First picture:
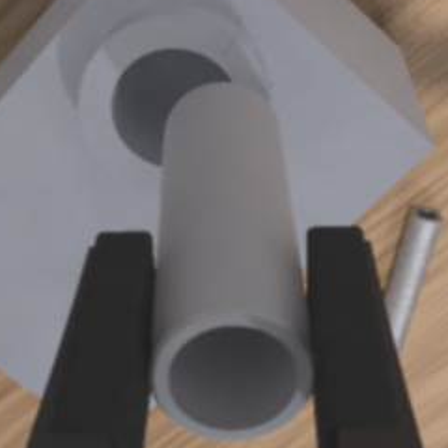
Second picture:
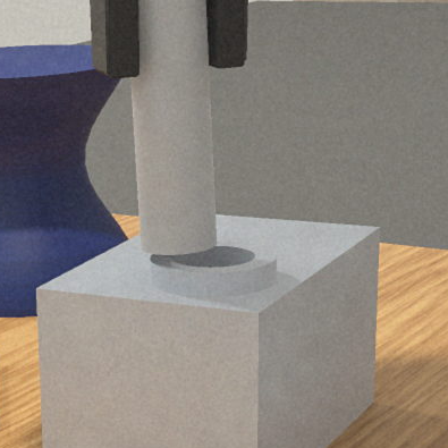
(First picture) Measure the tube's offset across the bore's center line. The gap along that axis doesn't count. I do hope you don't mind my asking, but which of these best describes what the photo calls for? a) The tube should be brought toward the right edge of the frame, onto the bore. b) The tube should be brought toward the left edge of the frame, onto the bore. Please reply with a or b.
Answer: b

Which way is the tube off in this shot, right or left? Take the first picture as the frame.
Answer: It's off to the right.

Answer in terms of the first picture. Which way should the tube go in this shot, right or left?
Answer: It should go left.

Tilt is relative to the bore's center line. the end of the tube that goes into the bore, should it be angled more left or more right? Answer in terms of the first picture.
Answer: right

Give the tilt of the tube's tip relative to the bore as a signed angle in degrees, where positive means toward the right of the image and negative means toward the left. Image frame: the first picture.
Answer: -2°

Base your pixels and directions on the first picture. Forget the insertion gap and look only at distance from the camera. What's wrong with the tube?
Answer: Too far from the camera.
